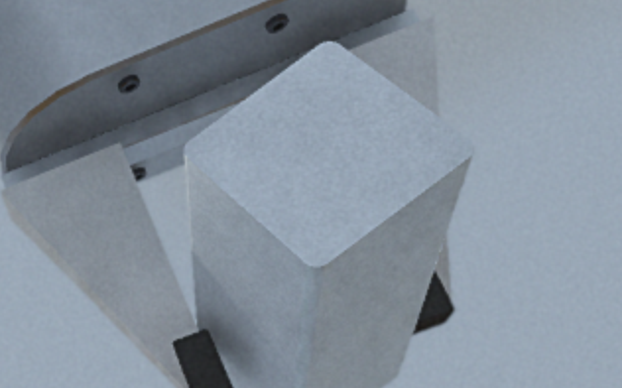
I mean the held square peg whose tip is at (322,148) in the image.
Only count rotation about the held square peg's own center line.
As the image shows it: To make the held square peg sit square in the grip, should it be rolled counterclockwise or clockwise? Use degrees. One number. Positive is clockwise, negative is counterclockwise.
18.4

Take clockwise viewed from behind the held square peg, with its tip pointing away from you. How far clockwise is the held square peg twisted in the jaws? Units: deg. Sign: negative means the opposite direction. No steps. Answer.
18.4

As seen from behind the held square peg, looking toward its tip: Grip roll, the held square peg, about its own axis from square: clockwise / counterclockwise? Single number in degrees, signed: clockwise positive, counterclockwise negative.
18.4

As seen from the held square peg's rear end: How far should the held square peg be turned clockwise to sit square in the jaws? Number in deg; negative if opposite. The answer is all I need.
-18.4
